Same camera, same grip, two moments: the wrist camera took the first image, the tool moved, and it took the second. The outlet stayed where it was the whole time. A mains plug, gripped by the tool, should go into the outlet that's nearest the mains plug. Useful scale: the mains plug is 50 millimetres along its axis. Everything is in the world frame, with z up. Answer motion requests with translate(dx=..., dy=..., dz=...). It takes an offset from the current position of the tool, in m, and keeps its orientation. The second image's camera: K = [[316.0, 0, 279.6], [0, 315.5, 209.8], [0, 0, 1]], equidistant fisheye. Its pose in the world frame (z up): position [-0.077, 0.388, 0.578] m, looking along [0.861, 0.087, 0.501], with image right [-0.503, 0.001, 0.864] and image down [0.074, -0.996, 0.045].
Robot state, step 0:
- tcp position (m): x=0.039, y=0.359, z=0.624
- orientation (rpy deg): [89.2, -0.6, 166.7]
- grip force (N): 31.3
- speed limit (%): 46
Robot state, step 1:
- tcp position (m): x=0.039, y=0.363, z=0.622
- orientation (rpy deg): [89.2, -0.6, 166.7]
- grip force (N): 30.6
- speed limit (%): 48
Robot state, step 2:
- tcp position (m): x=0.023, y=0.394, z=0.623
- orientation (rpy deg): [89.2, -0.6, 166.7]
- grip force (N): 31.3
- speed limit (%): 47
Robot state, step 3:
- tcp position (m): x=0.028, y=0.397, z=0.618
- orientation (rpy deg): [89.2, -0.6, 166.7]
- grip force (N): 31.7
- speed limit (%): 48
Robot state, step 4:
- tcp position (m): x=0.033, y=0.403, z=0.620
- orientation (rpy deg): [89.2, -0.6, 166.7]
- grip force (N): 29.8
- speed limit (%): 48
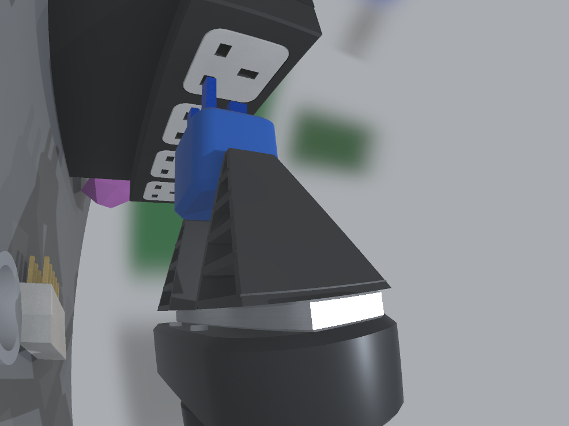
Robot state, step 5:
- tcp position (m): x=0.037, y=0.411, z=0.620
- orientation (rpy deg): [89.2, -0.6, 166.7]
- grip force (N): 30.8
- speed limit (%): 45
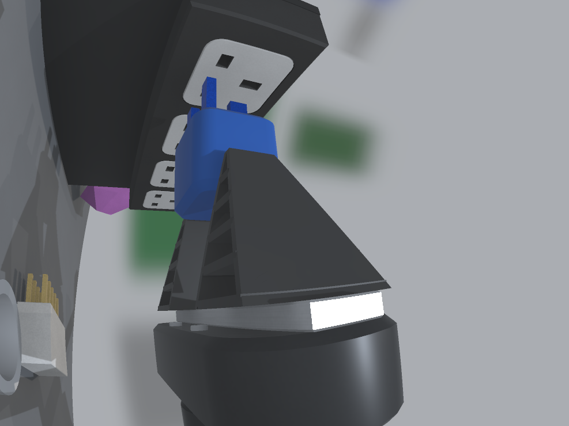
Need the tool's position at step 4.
x=0.033, y=0.403, z=0.620
